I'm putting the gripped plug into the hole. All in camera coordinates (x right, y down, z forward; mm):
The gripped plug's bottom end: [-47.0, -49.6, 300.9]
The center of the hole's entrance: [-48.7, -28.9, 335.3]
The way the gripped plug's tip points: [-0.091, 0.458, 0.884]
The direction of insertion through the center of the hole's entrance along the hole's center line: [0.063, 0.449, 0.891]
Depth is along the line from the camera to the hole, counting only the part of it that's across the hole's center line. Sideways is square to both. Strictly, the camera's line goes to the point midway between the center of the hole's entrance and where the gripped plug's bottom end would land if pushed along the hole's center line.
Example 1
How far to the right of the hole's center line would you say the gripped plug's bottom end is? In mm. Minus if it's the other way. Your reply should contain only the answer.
+5
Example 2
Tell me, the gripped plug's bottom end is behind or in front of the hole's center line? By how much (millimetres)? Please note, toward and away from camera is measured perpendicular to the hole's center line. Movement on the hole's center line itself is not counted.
1 mm behind
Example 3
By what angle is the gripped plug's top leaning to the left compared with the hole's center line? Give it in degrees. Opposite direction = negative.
-9
